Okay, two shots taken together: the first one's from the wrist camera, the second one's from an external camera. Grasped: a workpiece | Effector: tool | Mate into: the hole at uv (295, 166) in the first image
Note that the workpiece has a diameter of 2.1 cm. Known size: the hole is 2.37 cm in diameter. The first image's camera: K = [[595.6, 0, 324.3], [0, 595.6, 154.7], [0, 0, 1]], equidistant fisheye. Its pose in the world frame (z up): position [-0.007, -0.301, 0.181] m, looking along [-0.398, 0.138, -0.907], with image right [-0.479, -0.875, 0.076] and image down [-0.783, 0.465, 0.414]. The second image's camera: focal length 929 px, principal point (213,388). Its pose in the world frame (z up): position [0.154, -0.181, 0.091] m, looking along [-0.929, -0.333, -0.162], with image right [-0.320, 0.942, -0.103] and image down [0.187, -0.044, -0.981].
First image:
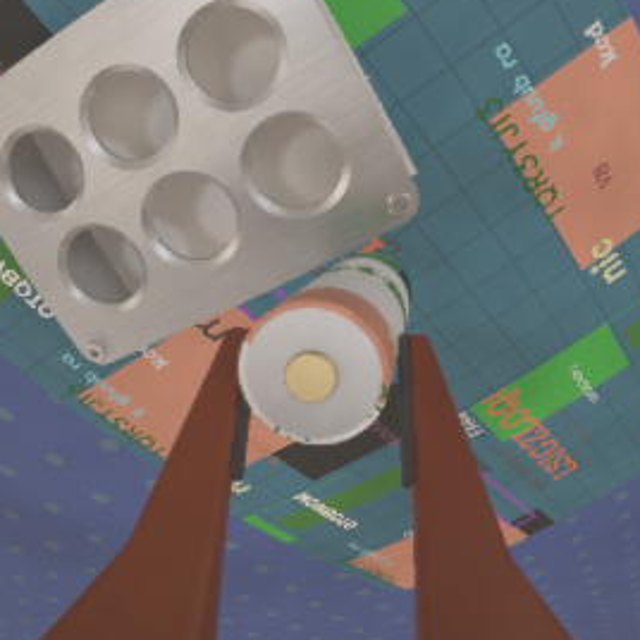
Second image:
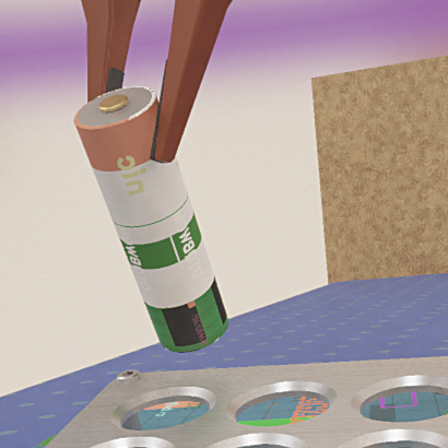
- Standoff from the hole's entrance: 8.8 mm

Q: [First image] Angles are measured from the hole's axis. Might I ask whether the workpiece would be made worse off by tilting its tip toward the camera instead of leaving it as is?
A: No

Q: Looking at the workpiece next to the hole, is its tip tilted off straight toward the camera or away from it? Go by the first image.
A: Its tip is tilted off away from the camera.
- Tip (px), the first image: (369,292)

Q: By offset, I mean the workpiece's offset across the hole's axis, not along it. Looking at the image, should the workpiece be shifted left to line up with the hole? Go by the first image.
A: Yes

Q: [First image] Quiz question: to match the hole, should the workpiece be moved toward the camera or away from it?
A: Toward it

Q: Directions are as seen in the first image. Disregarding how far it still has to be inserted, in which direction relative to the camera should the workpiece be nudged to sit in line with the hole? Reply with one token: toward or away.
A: toward
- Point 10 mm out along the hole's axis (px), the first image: (292,177)
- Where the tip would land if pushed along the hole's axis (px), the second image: (199,358)
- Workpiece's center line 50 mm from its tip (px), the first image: (336,340)
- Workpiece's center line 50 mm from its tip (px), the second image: (140,178)

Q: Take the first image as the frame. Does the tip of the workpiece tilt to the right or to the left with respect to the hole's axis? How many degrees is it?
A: Right, 9.7°

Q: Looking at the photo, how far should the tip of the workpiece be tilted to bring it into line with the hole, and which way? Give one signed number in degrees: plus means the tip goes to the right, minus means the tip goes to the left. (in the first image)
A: -9.7°
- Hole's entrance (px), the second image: (163,407)

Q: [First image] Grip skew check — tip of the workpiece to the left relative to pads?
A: No
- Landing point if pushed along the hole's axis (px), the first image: (368,277)
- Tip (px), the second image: (193,330)
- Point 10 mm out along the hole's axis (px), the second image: (156,371)

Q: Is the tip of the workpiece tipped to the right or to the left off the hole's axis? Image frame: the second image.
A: Right

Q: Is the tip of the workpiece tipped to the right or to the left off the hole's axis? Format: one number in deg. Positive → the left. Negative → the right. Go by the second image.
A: -7.8
